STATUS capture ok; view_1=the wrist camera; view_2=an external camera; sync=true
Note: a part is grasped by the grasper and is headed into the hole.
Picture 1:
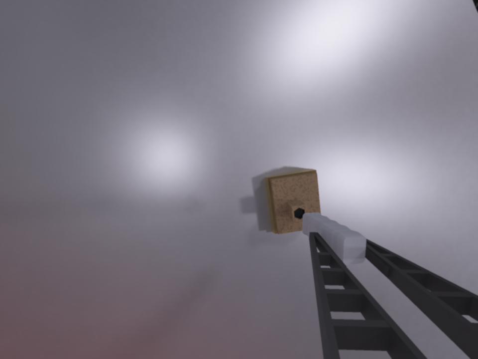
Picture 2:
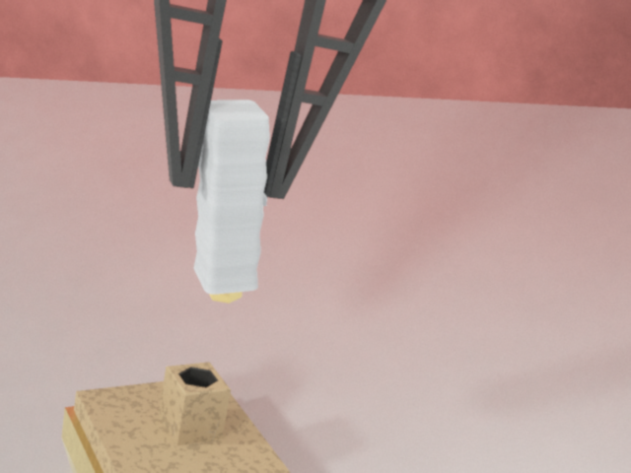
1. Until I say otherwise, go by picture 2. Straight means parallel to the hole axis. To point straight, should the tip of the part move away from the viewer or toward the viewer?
toward

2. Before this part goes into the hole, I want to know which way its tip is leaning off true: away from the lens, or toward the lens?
Away from the lens

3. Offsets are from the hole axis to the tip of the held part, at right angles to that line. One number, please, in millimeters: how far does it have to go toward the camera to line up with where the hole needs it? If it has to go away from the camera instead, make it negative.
-2.2 mm

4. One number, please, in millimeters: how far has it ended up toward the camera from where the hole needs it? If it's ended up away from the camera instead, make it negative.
+2.2 mm

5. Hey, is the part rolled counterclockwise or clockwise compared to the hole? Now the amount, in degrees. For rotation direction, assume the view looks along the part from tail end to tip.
clockwise, 8°
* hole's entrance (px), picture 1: (299, 213)
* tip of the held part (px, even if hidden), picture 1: (307, 221)
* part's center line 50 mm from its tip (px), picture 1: (346, 245)
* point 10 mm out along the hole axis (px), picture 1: (302, 216)
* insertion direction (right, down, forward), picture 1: [-0.03, -0.16, 0.99]
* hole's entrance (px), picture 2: (198, 377)
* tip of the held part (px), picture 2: (224, 294)
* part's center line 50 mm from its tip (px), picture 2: (233, 135)
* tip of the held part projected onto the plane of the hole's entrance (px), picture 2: (209, 382)
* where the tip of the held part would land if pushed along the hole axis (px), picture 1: (297, 210)

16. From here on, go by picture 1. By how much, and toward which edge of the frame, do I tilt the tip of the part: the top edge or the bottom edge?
3° toward the top edge

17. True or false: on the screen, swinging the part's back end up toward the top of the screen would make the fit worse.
True

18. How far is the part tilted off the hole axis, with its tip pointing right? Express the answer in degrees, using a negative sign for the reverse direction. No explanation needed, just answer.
-7
